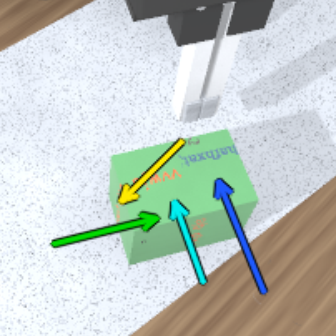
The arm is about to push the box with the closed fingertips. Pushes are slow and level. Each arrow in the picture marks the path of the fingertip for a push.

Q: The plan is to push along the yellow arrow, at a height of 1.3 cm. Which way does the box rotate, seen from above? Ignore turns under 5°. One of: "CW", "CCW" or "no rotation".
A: CCW
